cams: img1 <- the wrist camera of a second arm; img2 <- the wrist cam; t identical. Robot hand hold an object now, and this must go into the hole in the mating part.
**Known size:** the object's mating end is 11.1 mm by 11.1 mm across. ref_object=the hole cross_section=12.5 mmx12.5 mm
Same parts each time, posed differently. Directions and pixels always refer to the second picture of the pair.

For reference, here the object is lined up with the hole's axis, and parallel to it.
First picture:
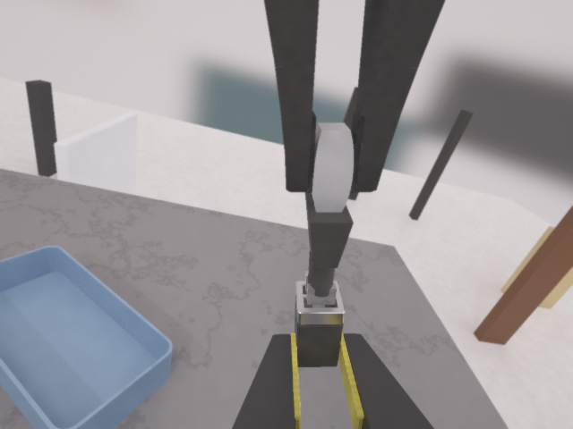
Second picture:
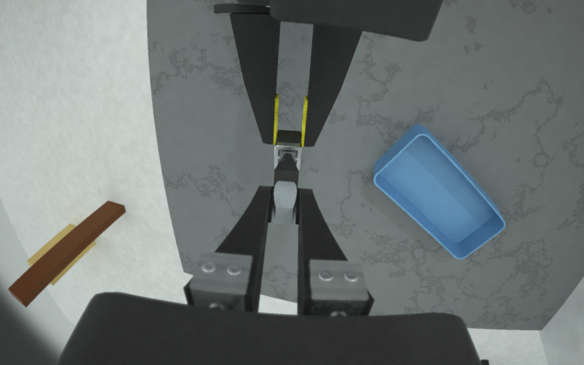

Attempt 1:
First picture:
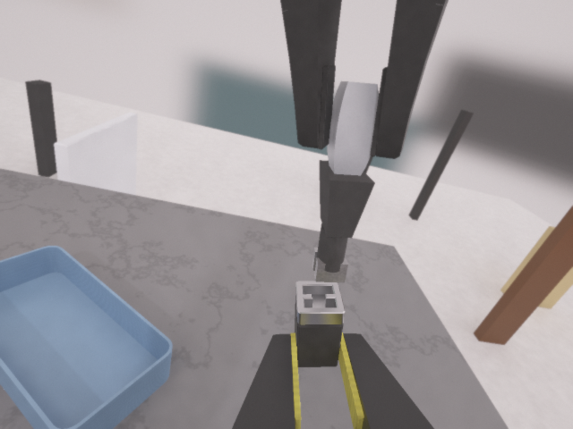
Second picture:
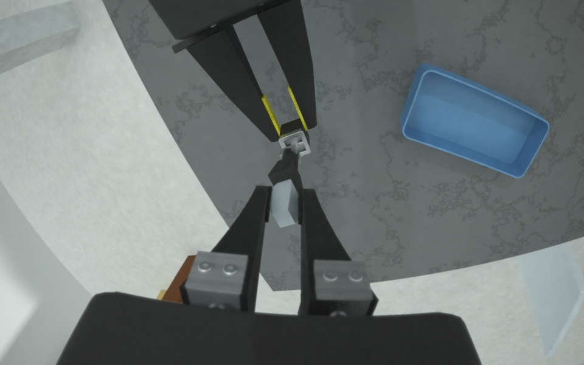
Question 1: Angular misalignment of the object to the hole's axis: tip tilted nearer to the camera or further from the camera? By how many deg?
nearer, 5.6°

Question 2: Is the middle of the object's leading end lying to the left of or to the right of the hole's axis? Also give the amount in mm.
left, 2.6 mm

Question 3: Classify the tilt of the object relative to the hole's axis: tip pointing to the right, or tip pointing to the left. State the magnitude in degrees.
right, 1.9°

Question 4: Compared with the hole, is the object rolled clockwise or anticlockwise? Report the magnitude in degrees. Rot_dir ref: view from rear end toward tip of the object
anticlockwise, 1.1°

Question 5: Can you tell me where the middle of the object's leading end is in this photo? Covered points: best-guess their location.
(291, 152)

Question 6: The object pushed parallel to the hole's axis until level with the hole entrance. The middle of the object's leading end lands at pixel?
(291, 145)

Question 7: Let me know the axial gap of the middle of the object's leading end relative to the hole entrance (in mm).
12.4 mm

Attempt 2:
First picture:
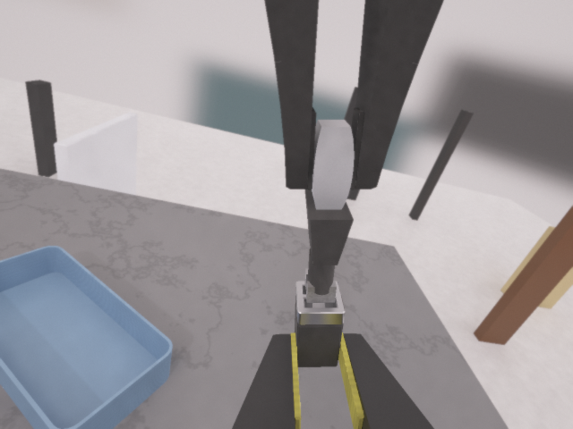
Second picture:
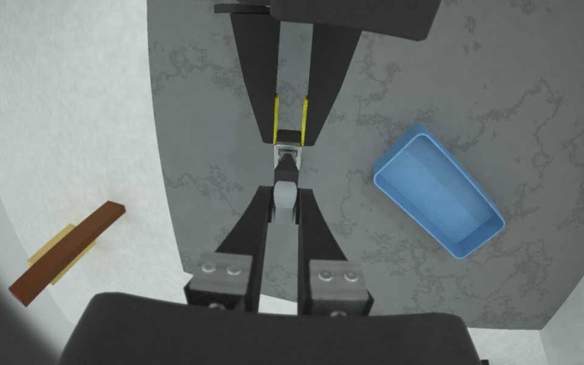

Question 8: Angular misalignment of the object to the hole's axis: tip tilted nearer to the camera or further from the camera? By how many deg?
0.0°

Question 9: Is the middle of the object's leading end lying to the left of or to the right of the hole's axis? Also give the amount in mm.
right, 0.1 mm

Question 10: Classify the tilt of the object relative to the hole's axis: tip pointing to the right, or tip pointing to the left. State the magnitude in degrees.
right, 0.1°

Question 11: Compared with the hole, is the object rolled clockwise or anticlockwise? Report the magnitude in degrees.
0.0°

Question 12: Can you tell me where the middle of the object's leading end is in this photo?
(287, 158)

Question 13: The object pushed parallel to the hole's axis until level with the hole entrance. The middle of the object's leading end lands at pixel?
(287, 158)

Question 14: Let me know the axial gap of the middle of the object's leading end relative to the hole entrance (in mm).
1.2 mm
